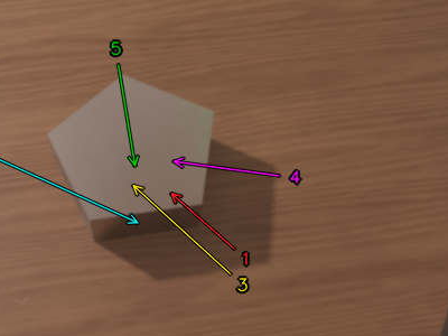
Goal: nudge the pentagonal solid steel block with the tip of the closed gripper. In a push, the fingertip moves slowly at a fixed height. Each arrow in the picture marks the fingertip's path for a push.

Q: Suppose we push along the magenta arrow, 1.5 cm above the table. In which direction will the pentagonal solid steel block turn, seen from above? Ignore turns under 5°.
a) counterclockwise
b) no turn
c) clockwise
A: b

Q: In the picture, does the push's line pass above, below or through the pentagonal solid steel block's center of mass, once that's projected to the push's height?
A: Through it

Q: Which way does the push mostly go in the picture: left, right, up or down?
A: left
